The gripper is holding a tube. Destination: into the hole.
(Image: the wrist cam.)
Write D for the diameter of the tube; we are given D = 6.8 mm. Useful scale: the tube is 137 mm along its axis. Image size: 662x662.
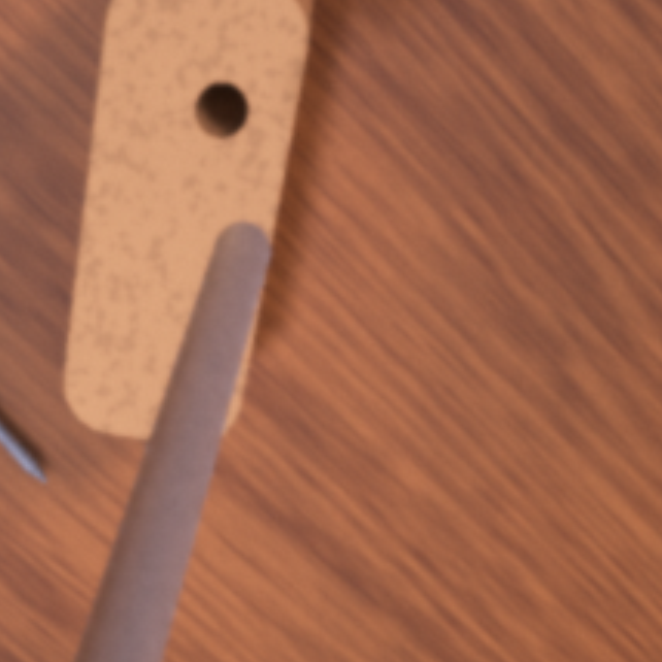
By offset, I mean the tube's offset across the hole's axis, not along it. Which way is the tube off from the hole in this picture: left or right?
right
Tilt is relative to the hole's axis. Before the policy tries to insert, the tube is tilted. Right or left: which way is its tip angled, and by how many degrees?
Right, 3 degrees
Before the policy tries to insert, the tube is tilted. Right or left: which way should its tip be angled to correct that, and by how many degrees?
Left, 3 degrees
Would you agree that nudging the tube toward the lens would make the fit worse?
No
